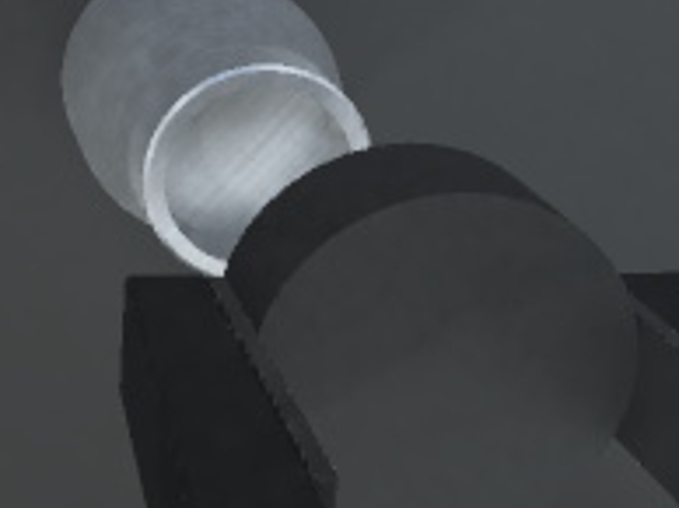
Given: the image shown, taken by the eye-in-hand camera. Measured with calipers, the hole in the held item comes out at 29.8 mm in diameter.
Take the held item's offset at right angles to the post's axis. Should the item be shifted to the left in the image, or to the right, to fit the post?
It should be shifted to the left.
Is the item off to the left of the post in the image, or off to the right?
It's off to the right.
